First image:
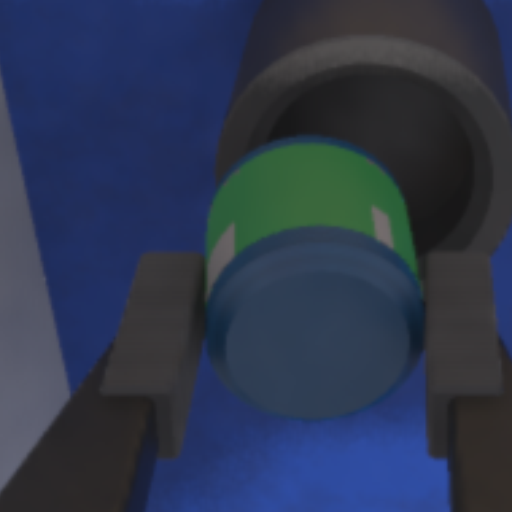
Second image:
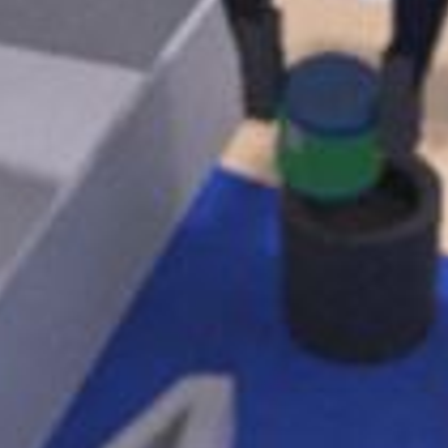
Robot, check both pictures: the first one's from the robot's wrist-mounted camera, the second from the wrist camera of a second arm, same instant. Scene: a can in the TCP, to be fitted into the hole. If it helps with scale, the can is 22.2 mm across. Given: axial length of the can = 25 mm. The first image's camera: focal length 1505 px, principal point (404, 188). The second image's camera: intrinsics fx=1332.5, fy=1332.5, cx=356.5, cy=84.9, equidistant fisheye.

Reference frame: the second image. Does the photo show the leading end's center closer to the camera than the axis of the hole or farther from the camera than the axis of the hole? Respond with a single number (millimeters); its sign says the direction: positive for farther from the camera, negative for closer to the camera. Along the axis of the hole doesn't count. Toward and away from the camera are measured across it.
0.5

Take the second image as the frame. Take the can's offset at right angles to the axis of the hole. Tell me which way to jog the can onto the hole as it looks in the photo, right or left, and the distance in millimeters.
Right, 7.2 millimeters

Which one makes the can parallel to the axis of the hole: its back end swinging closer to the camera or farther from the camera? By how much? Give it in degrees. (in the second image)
farther, 7.5 degrees

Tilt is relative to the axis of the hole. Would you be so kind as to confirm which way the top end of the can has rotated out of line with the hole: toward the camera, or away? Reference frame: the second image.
Toward
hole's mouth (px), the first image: (367, 181)
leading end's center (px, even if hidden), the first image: (306, 213)
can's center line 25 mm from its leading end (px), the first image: (317, 346)
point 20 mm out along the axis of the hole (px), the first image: (363, 263)
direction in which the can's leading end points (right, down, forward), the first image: [-0.10, -0.51, 0.85]
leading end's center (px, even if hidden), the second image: (328, 169)
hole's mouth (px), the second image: (361, 186)
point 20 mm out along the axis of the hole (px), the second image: (363, 109)
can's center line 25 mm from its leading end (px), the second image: (335, 82)
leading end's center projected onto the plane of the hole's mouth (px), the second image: (328, 184)
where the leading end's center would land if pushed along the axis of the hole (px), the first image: (308, 198)

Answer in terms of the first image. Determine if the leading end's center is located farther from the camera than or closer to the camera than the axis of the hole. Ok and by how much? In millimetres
farther, 2.9 mm

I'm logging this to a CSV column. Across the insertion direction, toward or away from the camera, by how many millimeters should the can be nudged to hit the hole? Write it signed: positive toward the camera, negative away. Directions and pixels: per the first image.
2.9
